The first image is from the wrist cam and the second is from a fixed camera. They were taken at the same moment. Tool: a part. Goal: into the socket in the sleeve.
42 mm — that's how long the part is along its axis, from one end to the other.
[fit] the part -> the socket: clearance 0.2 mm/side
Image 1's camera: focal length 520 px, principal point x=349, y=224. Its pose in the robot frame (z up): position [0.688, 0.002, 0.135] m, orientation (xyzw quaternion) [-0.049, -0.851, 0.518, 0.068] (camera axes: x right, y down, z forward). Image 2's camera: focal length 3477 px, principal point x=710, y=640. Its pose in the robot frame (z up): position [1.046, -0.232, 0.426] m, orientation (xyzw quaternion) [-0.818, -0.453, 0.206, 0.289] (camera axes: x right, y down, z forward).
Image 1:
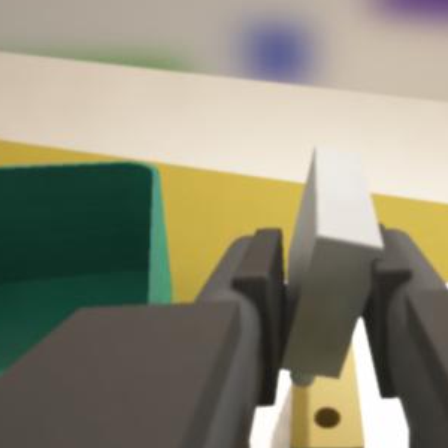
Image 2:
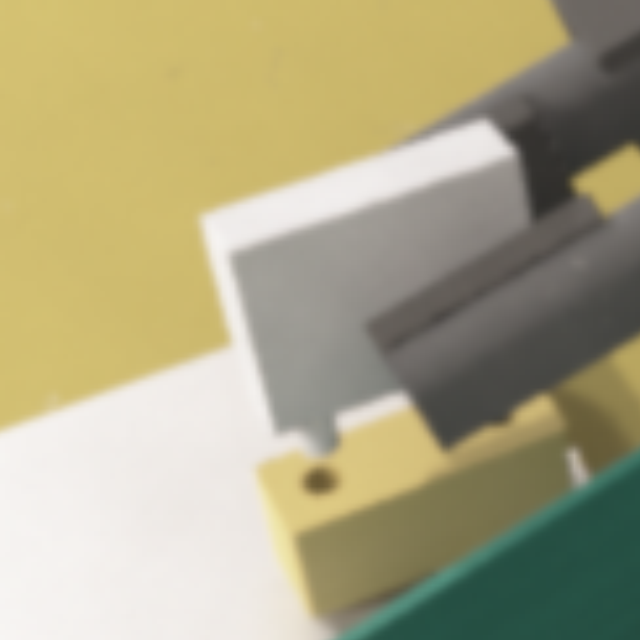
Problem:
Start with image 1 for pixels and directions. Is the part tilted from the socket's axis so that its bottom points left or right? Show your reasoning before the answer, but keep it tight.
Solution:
Bottom at x=301, y=334
30 mm back along its center line: x=330, y=235
If it were straight, that would be at x=304, y=230
The difference has a component of 25.7 px right
At about 4.38 px/mm, that's 25.7 / 4.38 = 5.9 mm
Its top leans asin(5.9 / 30) = 11° that way, so its bottom points left
Final answer: left

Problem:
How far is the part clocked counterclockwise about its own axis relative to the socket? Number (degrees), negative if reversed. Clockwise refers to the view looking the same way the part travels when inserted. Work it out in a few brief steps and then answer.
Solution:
Across its bottom, its midline runs from x=290, y=332 to x=313, y=336
Matched to the socket, that would run from x=290, y=332 to x=313, y=336
So it's rolled about 0°
Final answer: 0

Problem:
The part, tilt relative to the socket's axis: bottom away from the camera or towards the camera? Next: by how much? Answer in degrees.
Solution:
away, 1 degree

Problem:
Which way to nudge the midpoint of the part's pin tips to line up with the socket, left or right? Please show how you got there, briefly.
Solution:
Bottom at x=301, y=334, socket at x=325, y=372
Gap along the axis ≈ 12.6 mm
Pushed straight in, it lands at x=300, y=372
Its miss has a component of 24.5 px left
Scale that way ≈ 3.76 px/mm
Offset = 24.5 / 3.76 = 6.5 mm
Final answer: right
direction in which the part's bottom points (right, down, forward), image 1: [-0.26, 0.86, 0.45]
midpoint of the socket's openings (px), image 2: x=409, y=446
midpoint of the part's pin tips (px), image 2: x=412, y=416
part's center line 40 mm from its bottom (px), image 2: x=361, y=196
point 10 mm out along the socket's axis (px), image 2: x=400, y=402
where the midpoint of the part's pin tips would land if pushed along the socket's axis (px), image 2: x=423, y=472

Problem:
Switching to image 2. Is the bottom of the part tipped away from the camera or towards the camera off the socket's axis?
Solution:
towards

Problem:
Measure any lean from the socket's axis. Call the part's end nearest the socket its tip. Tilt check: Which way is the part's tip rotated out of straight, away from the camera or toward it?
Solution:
The tip is rotated 11° toward the camera.
